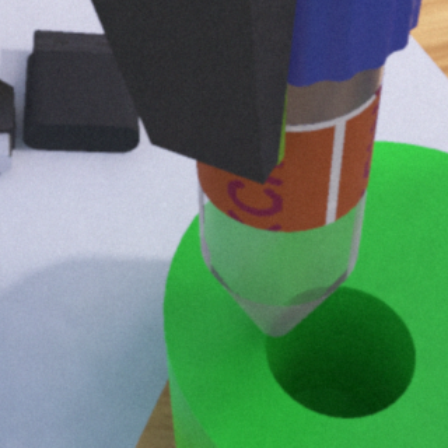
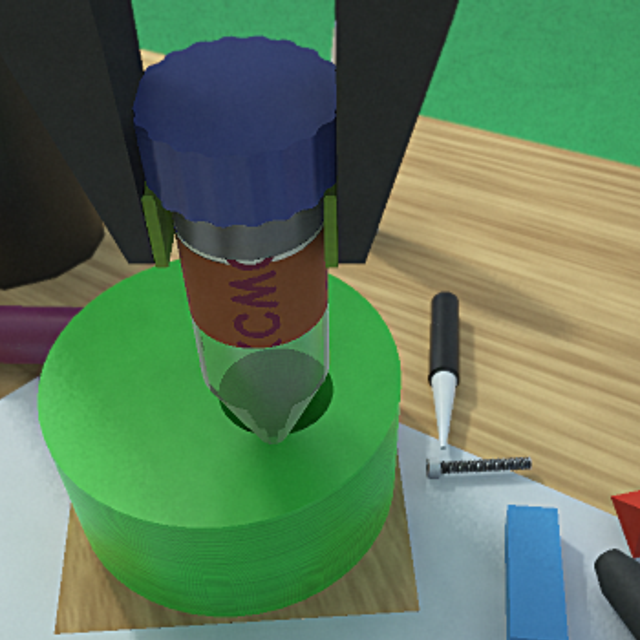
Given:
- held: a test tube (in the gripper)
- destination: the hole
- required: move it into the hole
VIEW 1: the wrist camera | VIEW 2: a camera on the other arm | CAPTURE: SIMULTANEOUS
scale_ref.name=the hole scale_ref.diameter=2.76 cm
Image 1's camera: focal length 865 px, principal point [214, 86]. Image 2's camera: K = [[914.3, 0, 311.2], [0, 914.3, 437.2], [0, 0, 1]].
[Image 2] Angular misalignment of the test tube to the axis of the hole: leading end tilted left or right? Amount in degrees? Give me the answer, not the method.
0°
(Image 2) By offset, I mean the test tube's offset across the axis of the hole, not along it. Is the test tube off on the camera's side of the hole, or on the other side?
the camera's side
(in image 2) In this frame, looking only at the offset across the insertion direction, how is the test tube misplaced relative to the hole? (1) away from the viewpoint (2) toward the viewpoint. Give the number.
2
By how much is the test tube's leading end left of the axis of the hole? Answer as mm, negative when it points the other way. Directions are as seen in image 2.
1.7
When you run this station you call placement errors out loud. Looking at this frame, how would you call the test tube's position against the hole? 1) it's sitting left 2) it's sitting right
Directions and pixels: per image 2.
1
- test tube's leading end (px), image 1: [275, 321]
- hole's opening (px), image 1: [340, 347]
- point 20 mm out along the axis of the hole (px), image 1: [348, 282]
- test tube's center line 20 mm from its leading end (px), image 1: [278, 255]
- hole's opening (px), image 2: [275, 390]
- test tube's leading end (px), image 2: [273, 432]
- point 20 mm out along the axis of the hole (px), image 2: [270, 331]
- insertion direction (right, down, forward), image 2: [0.03, 0.61, 0.79]
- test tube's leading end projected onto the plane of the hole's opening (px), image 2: [273, 433]
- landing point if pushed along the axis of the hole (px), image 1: [275, 321]
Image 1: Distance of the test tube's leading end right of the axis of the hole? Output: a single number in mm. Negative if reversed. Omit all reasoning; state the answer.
-12.4
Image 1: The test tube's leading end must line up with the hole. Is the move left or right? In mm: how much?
12.4 mm right
